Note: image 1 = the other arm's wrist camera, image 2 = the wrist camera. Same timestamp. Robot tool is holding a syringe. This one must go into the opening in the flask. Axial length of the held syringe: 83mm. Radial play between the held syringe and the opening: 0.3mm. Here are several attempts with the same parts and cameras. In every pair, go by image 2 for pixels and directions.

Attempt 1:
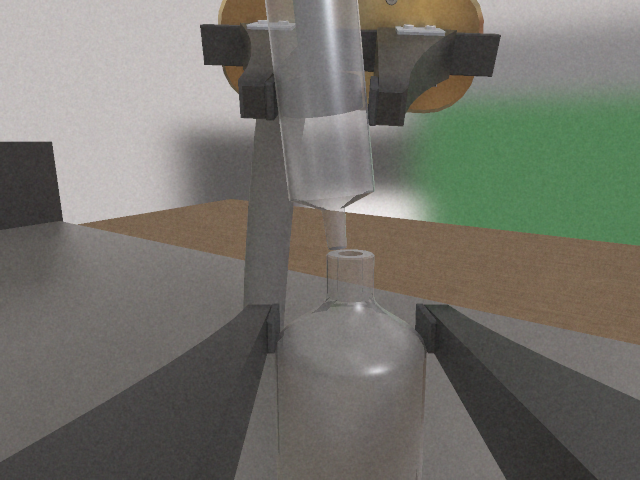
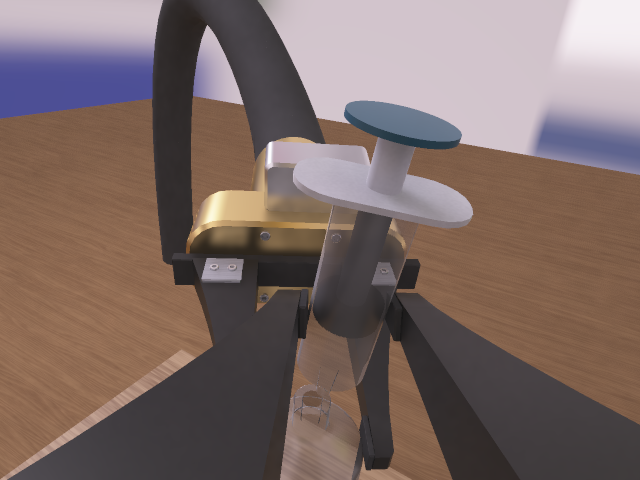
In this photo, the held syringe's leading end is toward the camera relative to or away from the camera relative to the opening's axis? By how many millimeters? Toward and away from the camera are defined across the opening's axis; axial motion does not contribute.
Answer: Away, 2.2 mm
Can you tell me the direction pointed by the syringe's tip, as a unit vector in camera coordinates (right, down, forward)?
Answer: [-0.19, 0.84, 0.52]

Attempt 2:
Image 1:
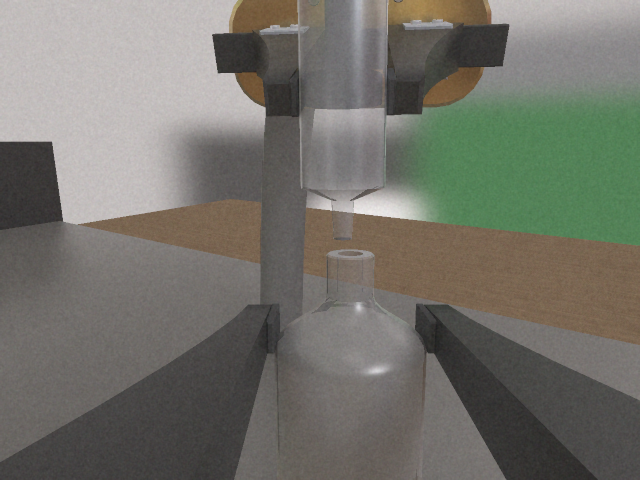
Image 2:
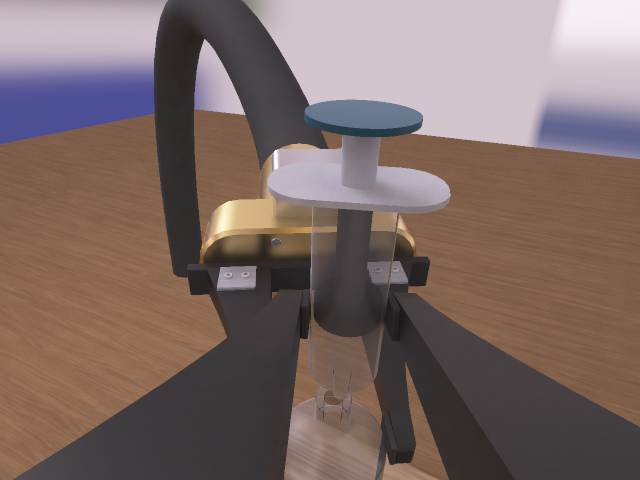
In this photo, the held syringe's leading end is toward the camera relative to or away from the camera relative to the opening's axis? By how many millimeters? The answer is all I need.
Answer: Toward, 1.3 mm
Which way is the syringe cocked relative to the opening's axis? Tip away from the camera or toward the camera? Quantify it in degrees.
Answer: 0°
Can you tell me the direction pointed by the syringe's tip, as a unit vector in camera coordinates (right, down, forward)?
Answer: [-0.03, 0.86, 0.50]

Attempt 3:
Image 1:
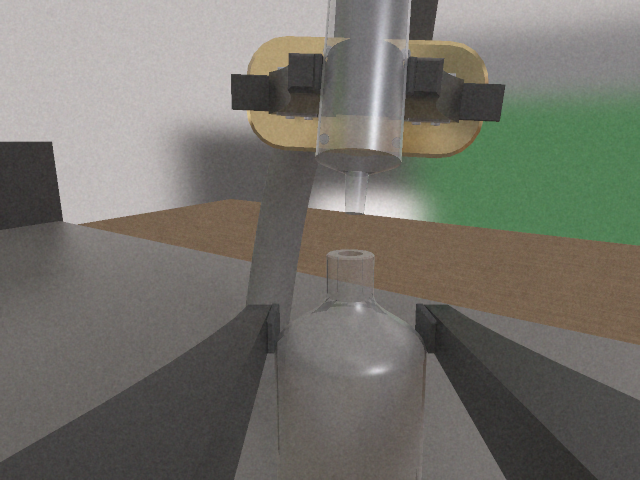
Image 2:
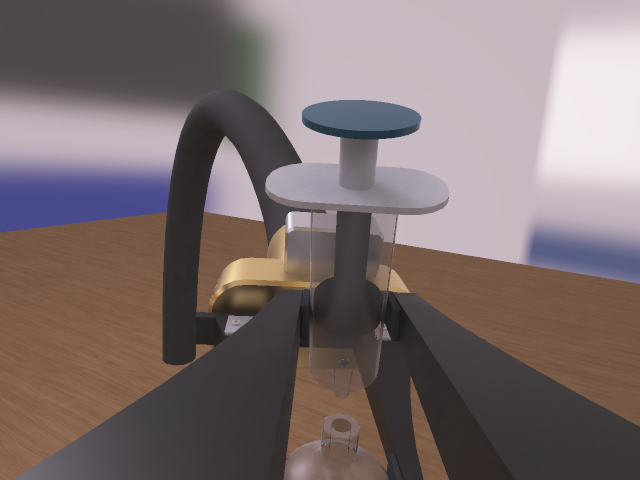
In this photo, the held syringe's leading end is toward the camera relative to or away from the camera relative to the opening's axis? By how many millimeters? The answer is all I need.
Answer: Away, 2.0 mm
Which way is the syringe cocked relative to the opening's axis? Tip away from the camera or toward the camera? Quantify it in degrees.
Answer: Away, 15°
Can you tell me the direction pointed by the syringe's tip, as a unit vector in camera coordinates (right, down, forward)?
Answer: [-0.02, 0.86, 0.51]
